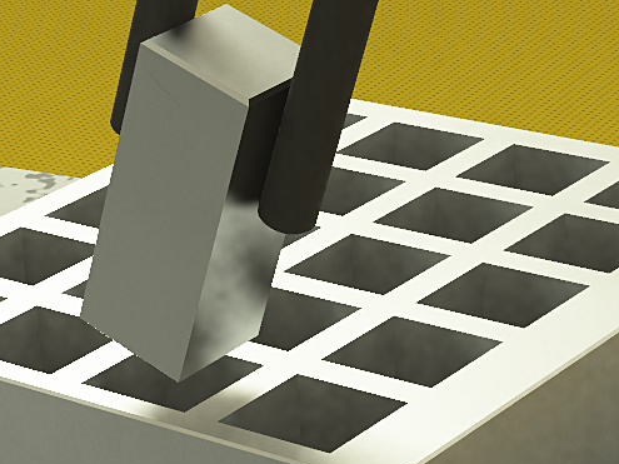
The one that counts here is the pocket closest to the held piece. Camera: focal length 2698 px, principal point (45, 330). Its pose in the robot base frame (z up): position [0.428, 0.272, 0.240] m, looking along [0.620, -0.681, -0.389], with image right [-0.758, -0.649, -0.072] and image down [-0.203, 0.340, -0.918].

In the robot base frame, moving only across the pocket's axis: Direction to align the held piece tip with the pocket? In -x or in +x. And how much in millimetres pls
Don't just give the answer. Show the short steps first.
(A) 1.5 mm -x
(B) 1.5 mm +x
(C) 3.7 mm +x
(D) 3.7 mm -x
Move right ≈ 0.4 mm, along [-0.77, -0.64, 0.00]
Move away from the camera ≈ 6.2 mm, along [0.64, -0.77, 0.00]
x: 0.4 × -0.77 + 6.2 × 0.64 = 3.7 mm
So: C
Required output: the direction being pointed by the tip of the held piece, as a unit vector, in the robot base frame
[0.33, -0.02, -0.94]
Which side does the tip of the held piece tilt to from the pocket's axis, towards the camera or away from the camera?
Away
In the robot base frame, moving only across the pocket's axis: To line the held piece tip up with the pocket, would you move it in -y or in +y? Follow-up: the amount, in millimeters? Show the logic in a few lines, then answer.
Move right ≈ 0.4 mm, along [-0.77, -0.64, 0.00]
Move away from the camera ≈ 6.2 mm, along [0.64, -0.77, 0.00]
y: 0.4 × -0.64 + 6.2 × -0.77 = -5.0 mm
So: -y, 5.0 mm
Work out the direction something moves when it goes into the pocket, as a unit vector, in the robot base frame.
[0.00, 0.00, -1.00]
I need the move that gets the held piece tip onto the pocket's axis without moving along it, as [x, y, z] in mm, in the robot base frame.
[3.6, -5.0, 0.0]
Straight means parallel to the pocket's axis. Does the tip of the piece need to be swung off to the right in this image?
Yes.
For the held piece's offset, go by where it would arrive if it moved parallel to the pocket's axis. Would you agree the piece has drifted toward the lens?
Yes
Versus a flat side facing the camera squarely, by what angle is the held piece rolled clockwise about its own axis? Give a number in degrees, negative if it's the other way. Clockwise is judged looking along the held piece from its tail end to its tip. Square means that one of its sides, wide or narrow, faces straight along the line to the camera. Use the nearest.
31
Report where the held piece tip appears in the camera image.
(168, 329)
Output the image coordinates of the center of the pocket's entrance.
(172, 374)
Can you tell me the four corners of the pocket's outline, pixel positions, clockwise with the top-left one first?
(80, 383), (161, 338), (265, 365), (184, 412)
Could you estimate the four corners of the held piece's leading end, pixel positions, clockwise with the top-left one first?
(84, 321), (159, 279), (250, 338), (177, 382)
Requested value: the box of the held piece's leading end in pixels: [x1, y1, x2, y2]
[84, 279, 250, 382]
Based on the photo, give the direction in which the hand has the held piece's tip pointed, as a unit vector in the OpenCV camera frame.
[-0.17, 0.79, 0.59]
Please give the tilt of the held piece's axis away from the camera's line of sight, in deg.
55°
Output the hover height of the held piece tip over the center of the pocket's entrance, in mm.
11.0 mm
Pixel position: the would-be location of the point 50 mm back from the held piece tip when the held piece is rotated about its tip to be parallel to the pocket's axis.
(151, 48)
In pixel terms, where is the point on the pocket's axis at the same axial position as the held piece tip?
(169, 315)
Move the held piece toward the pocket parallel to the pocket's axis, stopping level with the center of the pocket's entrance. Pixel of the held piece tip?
(171, 388)
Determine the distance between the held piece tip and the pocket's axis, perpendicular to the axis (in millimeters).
6.2 mm
